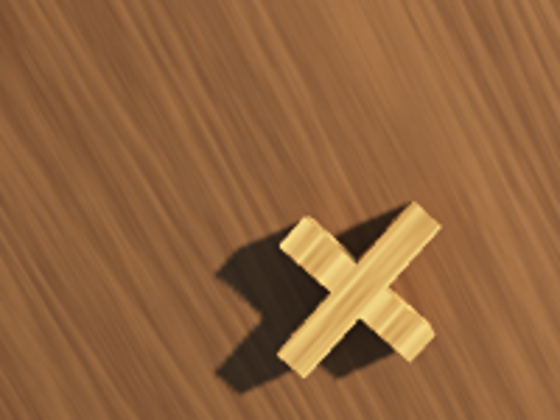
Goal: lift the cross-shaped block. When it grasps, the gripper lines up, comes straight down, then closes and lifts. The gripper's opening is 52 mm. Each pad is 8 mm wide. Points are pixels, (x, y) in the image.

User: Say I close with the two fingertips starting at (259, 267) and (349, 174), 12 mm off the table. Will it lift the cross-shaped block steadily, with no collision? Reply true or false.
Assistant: true
